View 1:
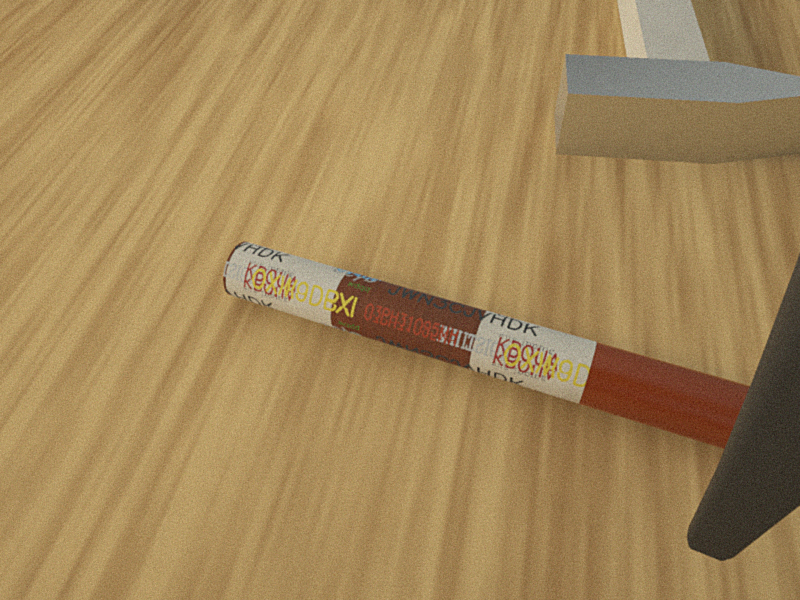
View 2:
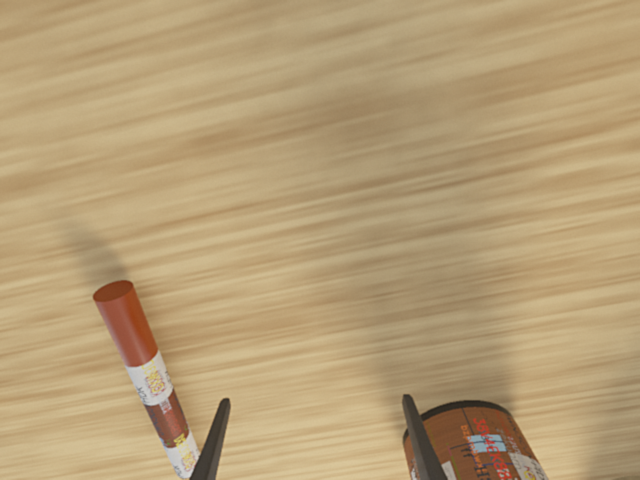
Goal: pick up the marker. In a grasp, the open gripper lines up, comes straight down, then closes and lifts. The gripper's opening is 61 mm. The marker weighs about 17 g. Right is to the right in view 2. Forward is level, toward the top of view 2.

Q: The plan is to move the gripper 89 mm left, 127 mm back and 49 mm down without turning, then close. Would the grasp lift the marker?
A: No

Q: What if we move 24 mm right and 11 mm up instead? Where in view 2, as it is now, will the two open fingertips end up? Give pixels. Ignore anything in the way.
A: (297, 430) and (483, 426)

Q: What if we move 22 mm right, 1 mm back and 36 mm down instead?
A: (297, 330) and (431, 328)

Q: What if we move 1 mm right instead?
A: (234, 401) and (406, 397)

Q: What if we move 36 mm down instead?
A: (247, 330) and (383, 327)
